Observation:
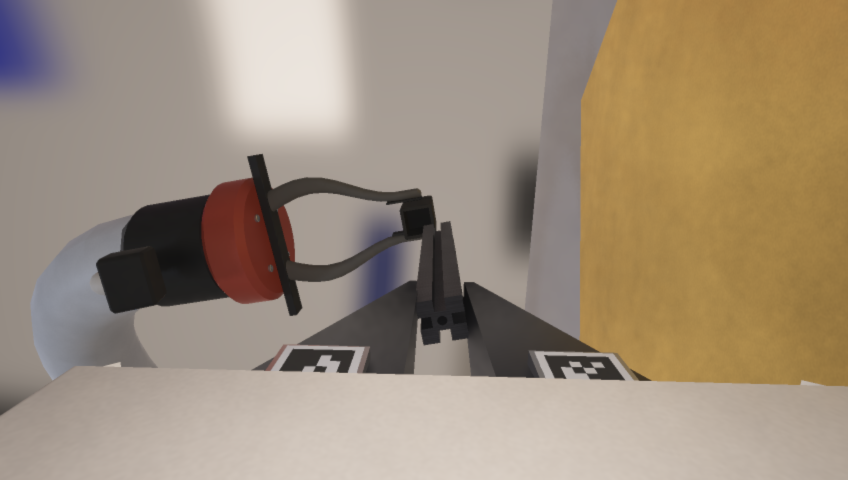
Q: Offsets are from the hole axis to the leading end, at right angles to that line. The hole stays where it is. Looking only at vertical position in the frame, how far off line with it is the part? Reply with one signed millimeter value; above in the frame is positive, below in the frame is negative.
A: -2.8 mm

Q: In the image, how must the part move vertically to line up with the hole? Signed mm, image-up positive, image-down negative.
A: +2.8 mm

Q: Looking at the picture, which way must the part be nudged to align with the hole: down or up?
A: Up

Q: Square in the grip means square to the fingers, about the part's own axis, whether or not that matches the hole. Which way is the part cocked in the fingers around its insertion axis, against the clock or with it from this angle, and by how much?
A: Against the clock, 12°

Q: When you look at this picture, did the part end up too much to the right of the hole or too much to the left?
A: right
